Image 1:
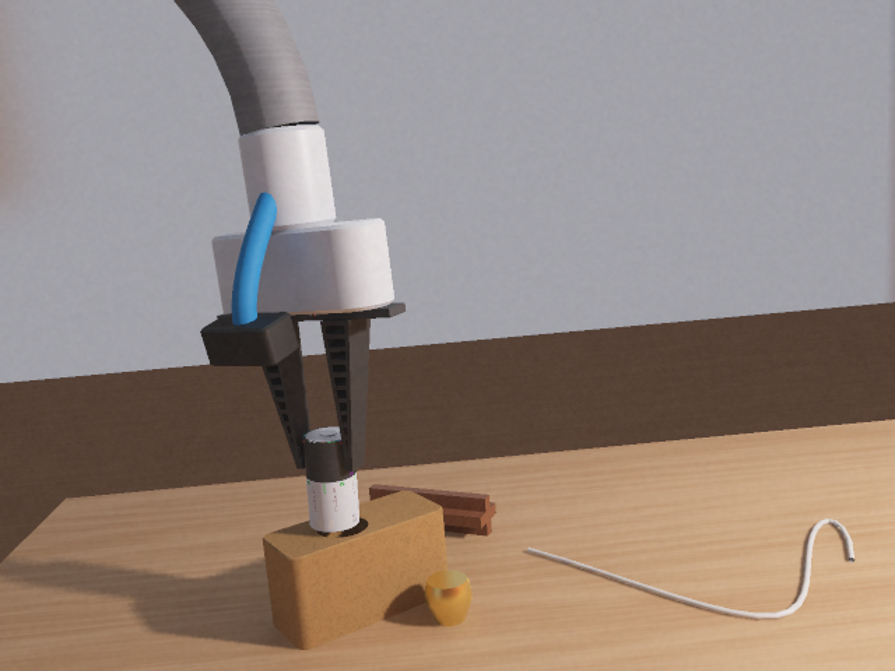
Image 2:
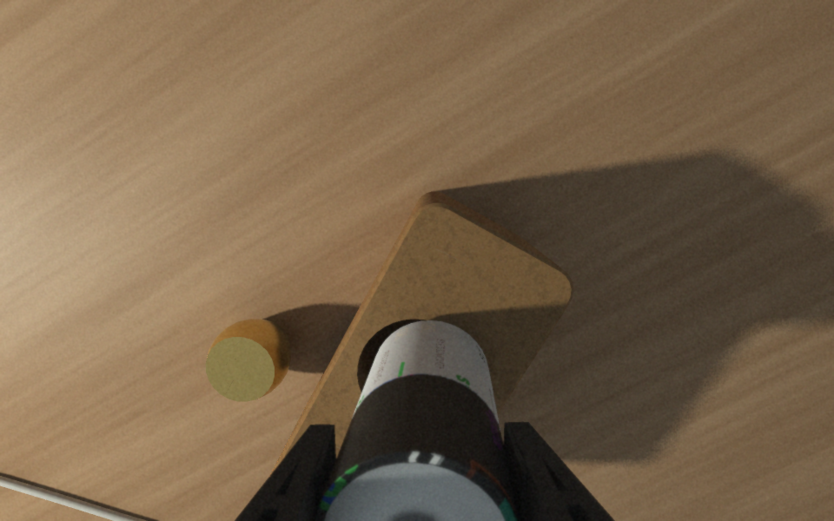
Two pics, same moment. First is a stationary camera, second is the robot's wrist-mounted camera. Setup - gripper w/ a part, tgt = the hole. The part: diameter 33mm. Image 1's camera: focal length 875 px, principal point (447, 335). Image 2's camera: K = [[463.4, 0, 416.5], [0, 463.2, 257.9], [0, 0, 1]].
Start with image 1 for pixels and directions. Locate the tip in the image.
(334, 521)

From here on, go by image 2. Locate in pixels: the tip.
(430, 375)

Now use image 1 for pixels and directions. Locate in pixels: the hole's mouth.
(342, 526)

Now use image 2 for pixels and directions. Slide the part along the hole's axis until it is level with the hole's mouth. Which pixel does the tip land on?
(430, 369)

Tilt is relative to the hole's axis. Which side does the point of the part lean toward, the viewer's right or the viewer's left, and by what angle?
The viewer's right, 2°

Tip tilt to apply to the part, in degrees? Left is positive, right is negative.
+2°

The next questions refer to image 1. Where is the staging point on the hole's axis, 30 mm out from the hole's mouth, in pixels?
(337, 484)

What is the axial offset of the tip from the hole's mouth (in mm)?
3.8

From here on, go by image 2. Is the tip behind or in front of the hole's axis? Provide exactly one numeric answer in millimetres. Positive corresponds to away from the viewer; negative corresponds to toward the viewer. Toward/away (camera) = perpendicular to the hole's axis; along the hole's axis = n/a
-1.8

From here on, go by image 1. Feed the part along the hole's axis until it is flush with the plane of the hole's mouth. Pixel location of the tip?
(335, 527)

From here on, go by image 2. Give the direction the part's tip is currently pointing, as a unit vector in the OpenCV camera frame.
[0.07, -0.20, 0.98]

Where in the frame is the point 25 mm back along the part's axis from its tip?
(426, 422)

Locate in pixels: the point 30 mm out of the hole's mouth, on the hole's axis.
(411, 432)

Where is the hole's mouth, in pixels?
(415, 374)
